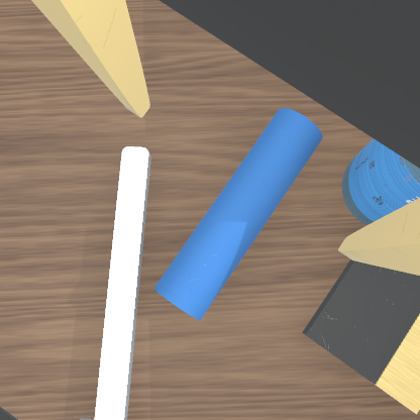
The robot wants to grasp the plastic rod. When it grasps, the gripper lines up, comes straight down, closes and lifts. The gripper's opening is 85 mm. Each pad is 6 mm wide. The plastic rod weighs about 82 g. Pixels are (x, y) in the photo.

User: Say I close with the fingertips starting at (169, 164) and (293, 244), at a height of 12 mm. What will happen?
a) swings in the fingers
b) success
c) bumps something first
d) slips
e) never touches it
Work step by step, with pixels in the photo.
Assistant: Way in: clear.
The fingers overlap it by 19 mm from their tips.
Width at the pads: 30 mm
Once gripped, the pads press on it head-on.
Weight: about 82 g
Center of mass: (240, 211), 1 mm horizontally from the middle of where it's gripped
The pads can hold that.
Answer: b
